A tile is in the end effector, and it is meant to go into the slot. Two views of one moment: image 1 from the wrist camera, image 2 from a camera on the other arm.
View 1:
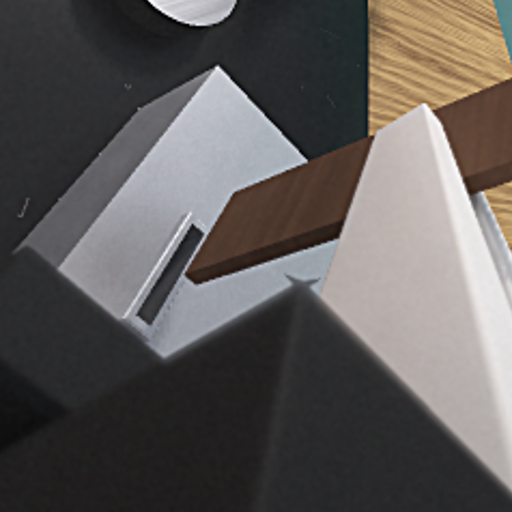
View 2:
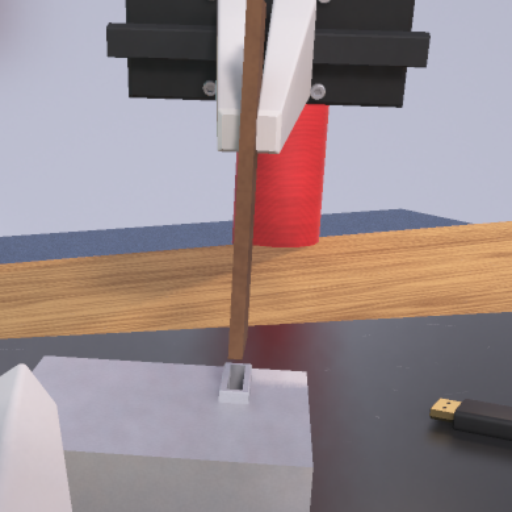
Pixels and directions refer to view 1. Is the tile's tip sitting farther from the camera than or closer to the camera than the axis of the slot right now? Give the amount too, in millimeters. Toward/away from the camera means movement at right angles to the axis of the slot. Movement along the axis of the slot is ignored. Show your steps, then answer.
View 1: leading end at (215, 236), slot at (172, 271)
View 2: leading end at (238, 348), slot at (236, 376)
Let g be the gap along the axis, d the offset away from view 1's camera, and s the offset downward in view 1
s ≈ -4.0 mm
In view 1 it looks 9.8 mm out along the axis: 0.59 g + 0.81 d + 0.02 s = 9.8
In view 2 it looks 7.7 mm out along the axis: 0.95 g - 0.23 d + 0.19 s = 7.7
Solving: g = 10.1 mm, d = 4.9 mm
Answer: Farther, 4.9 mm
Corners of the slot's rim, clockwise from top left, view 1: (192, 223), (204, 234), (150, 326), (135, 314)
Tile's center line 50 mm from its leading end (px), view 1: (389, 171)
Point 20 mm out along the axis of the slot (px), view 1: (233, 250)
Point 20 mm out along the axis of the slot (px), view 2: (240, 306)
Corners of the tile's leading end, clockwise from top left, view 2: (234, 336), (247, 337), (242, 360), (227, 359)
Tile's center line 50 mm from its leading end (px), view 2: (248, 159)
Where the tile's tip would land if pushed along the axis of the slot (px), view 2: (236, 383)
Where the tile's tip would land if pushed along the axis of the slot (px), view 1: (186, 246)
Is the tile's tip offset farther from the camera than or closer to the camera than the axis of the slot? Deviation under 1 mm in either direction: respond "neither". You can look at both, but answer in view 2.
Closer
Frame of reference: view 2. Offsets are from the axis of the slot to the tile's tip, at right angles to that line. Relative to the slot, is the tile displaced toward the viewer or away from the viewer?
Toward the viewer
